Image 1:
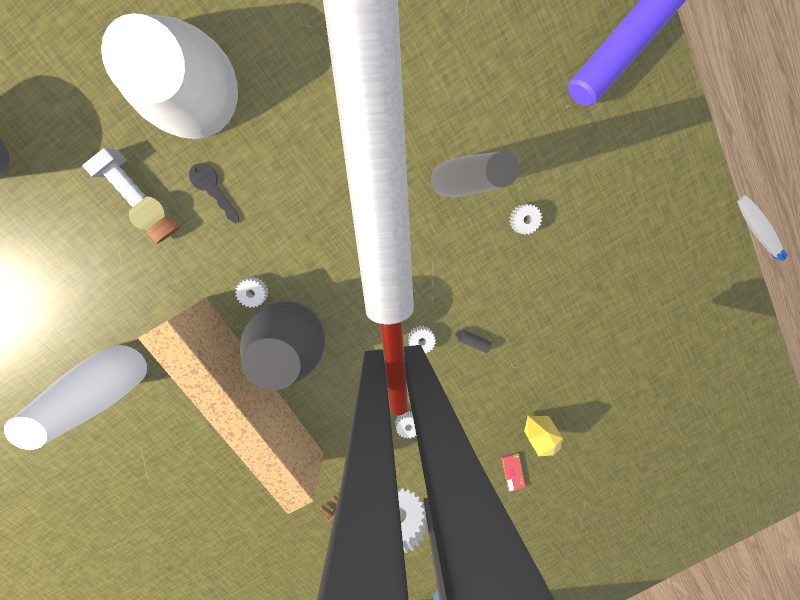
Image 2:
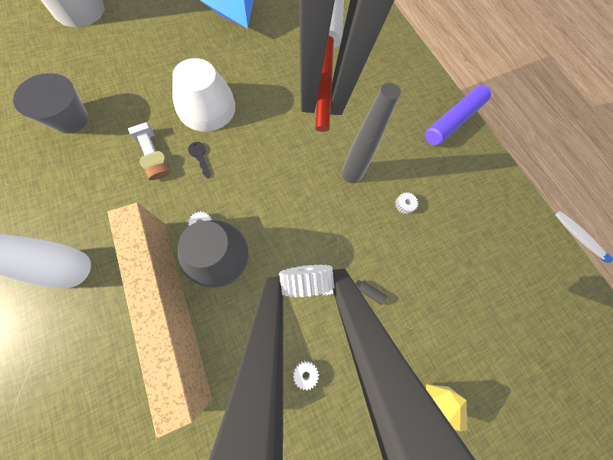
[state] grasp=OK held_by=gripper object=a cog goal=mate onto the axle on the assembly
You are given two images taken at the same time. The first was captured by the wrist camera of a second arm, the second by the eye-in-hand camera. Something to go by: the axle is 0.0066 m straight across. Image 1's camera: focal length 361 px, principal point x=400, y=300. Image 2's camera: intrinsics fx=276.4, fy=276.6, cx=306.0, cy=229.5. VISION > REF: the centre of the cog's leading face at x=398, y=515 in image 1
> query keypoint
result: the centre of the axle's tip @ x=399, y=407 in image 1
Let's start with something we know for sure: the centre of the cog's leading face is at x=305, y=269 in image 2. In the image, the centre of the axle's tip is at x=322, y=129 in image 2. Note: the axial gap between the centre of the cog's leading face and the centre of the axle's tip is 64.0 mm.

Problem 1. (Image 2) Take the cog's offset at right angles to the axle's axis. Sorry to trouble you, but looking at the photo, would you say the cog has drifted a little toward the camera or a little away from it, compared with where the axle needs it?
toward

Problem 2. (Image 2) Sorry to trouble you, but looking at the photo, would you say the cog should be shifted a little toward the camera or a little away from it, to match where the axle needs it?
away

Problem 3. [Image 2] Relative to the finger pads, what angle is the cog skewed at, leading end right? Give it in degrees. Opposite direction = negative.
0

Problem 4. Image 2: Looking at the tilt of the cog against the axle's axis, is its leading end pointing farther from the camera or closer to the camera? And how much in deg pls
closer, 3°

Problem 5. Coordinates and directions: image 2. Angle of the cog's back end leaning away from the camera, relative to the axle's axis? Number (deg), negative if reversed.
+3

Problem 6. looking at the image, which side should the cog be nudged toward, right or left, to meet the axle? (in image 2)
right

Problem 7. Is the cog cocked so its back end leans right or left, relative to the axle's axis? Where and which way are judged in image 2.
right

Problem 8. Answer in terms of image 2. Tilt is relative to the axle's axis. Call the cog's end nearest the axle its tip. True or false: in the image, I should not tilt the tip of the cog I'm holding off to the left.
True

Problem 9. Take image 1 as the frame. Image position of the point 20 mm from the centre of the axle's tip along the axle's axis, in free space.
x=402, y=443

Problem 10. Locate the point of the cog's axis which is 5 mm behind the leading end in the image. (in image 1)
x=401, y=520

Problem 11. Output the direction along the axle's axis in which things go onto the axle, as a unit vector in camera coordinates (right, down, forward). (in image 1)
[-0.06, -0.84, -0.54]

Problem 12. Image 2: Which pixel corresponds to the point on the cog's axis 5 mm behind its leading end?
x=307, y=280

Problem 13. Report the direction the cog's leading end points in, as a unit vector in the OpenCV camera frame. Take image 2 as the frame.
[-0.11, -0.99, -0.02]

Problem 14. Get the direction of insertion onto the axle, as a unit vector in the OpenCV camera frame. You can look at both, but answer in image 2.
[0.05, -1.00, 0.03]

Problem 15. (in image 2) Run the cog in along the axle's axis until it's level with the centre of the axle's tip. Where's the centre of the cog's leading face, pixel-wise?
x=313, y=124

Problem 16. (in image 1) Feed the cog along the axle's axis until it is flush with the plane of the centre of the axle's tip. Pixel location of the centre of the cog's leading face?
x=386, y=418

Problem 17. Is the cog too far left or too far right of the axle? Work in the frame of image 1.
left

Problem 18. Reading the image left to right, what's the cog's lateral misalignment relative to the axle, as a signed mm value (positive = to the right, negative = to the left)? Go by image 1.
-4.7 mm
